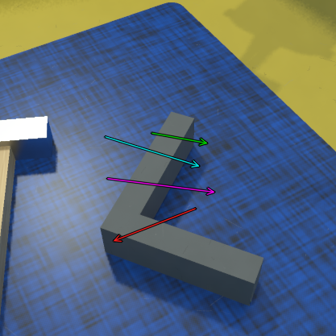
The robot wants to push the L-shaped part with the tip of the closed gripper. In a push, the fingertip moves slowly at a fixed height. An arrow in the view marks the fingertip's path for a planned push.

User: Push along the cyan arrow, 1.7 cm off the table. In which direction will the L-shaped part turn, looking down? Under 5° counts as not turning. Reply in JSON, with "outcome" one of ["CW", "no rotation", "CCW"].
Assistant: {"outcome": "CW"}
